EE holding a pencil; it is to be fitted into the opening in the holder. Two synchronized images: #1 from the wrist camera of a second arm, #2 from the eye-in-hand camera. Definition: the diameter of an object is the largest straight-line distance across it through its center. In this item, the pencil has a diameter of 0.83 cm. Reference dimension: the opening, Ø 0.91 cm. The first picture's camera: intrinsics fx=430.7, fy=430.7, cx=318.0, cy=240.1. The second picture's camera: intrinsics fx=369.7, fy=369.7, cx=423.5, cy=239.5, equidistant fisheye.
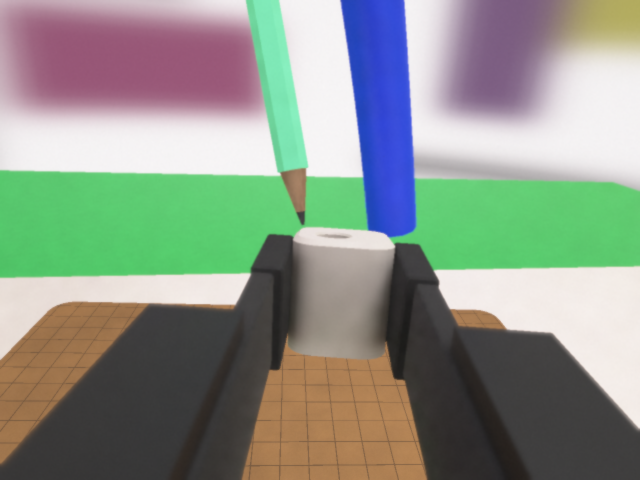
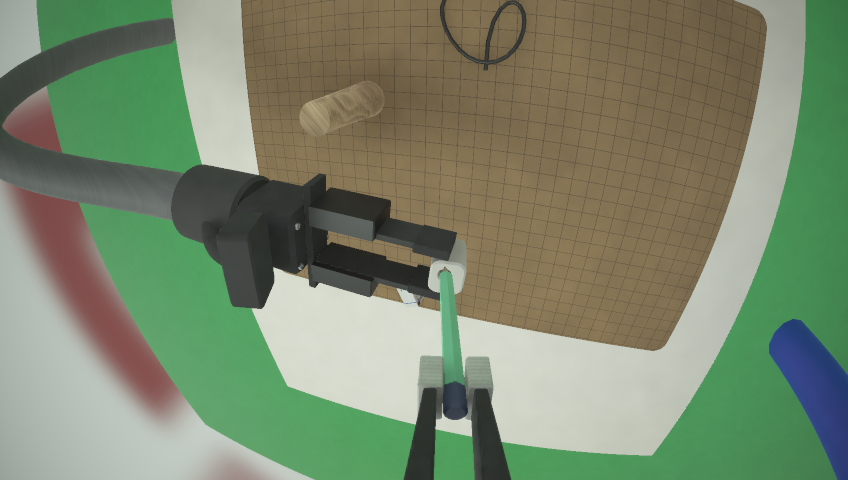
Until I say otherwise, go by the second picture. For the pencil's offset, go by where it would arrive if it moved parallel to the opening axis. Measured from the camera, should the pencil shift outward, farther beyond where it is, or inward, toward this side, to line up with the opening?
Outward

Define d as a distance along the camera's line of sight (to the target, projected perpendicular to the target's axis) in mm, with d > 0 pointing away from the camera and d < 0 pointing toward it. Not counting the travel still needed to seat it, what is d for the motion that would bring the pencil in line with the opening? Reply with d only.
8.2

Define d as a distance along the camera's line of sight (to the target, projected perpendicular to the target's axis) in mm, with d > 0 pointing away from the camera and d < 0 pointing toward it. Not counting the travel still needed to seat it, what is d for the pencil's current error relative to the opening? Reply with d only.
-8.2

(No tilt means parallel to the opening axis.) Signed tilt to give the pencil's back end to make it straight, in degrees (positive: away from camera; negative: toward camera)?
+14°

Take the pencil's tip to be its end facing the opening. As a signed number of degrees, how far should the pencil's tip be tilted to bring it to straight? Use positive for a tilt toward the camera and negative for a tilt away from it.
+14°

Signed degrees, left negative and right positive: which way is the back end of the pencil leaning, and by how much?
+4°

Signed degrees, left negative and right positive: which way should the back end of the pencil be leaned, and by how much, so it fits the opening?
-4°
